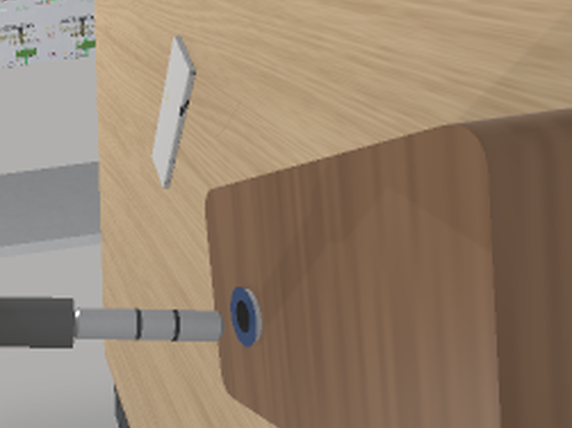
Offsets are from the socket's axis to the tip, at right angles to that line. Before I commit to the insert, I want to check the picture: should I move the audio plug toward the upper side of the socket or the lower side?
Move it toward the upper side in the picture.
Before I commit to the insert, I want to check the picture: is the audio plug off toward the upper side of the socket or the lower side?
It's off toward the lower side in the picture.
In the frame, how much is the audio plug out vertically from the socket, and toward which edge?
1.3 mm, toward the bottom edge
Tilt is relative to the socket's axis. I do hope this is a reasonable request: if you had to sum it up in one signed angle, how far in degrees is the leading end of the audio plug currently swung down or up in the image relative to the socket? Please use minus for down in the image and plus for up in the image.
-9°
